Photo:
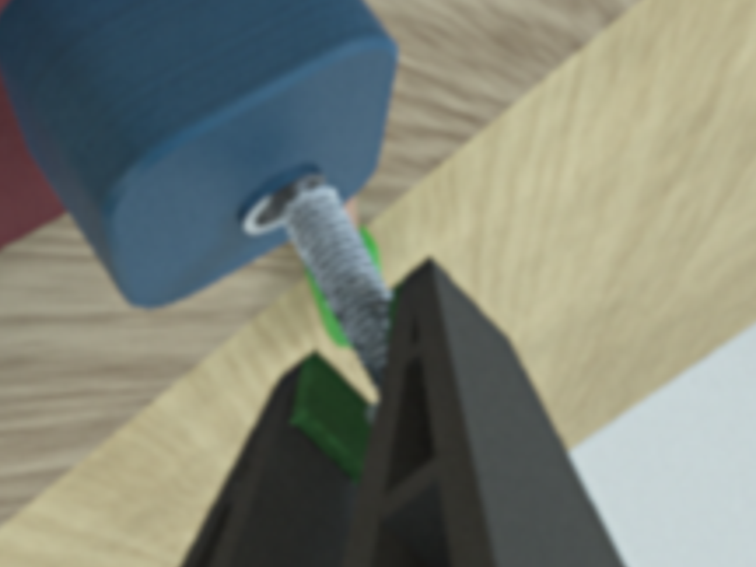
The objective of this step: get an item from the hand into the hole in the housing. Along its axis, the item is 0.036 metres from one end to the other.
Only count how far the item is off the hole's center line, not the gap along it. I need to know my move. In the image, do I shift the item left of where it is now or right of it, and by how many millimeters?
Left of it, 2.3 mm
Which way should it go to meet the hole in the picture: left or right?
Left
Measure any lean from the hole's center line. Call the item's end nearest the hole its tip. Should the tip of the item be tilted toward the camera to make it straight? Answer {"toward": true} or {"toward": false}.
{"toward": true}
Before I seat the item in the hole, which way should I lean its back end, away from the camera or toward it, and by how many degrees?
Away from the camera, by 5.1 degrees.
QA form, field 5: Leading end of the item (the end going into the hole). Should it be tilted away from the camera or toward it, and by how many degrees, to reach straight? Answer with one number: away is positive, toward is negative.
-5.1°
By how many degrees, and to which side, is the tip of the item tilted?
5.4° to the right
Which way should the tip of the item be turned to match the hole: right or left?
Left
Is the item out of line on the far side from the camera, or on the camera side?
On the far side from the camera, 3.1 mm.
